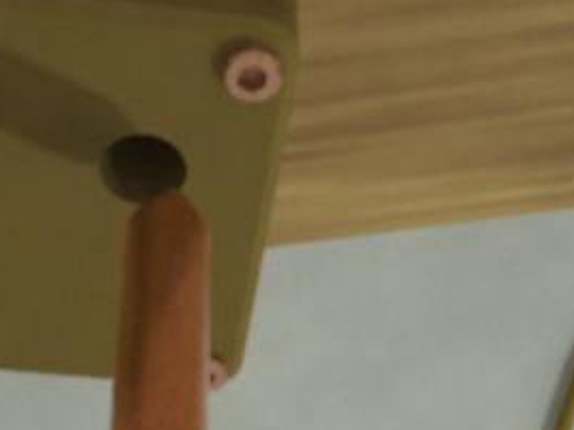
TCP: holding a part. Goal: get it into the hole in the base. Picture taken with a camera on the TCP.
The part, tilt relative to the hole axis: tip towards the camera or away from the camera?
away

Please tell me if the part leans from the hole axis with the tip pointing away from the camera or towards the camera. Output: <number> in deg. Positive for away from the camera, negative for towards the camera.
1.8

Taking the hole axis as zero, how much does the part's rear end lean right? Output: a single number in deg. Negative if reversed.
-0.2

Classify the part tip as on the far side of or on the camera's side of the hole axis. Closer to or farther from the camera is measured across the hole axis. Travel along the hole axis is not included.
camera's side

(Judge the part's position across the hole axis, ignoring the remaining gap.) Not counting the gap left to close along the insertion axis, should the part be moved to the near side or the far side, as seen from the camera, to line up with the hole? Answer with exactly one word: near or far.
far

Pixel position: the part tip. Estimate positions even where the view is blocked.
(167, 205)

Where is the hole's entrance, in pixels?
(142, 170)

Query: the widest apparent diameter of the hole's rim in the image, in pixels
88

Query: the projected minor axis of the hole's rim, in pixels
70

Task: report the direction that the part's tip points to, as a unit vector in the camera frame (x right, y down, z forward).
[-0.01, -0.77, 0.64]

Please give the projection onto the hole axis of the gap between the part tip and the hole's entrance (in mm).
7.2

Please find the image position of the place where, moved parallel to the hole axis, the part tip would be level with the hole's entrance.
(168, 166)
